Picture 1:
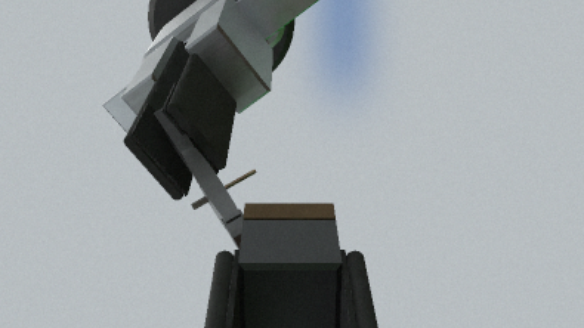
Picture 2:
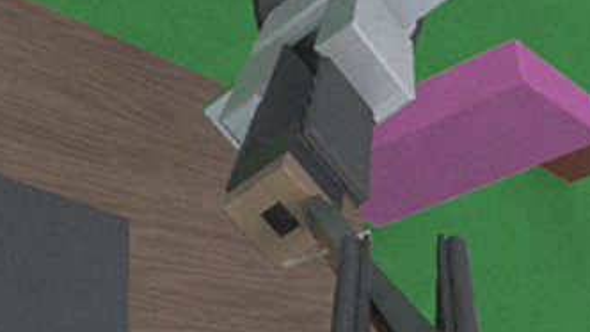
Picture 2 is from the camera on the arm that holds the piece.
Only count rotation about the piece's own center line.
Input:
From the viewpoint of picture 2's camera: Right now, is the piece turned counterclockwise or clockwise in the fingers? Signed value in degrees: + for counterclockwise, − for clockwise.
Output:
15

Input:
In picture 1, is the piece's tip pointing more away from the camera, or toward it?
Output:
Toward

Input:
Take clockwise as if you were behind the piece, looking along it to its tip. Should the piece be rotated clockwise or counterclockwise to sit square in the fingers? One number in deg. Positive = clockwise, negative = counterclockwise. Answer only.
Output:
15
